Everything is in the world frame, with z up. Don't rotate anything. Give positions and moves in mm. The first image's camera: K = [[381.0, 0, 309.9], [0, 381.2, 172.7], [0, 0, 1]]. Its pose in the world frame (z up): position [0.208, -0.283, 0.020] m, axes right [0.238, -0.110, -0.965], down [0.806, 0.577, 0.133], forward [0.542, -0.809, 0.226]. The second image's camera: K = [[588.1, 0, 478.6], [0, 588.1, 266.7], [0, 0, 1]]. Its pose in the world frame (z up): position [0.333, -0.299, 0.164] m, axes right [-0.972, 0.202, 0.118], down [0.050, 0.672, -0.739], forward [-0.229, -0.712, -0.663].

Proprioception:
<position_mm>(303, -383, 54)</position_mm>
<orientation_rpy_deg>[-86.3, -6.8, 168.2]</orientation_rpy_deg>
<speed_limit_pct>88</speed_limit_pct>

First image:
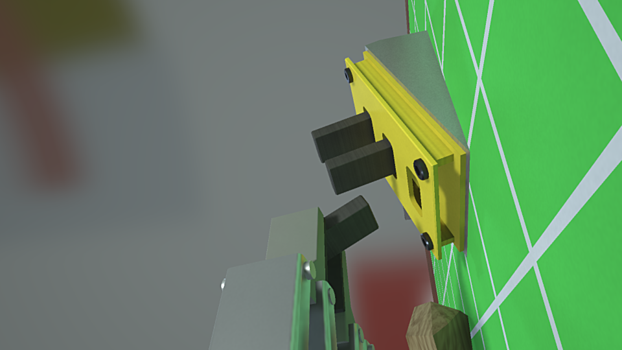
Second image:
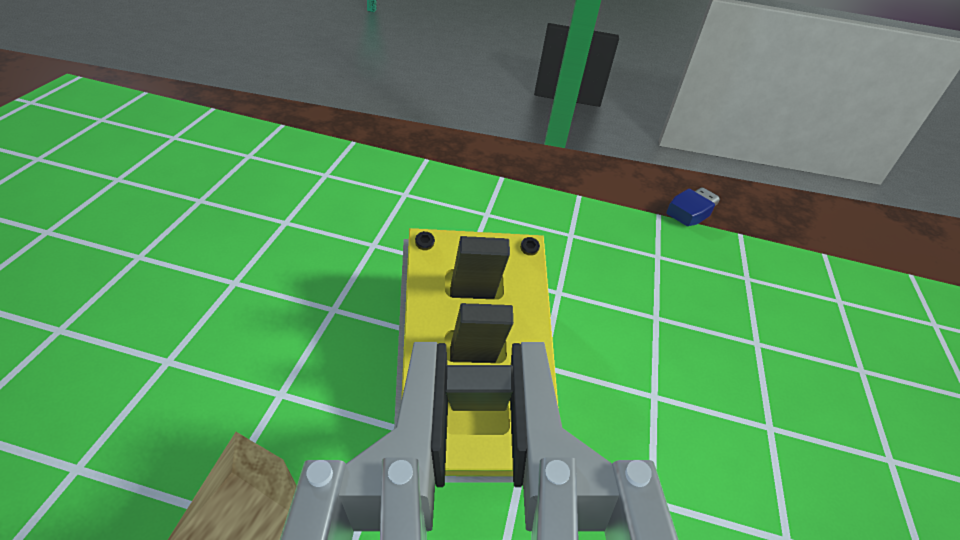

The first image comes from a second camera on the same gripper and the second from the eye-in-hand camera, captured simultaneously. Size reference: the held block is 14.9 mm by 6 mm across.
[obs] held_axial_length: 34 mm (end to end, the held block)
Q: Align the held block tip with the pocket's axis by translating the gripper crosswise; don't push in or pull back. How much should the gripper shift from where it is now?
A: (-2, 0, 0)
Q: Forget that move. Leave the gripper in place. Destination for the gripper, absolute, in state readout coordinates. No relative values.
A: (303, -383, 54)
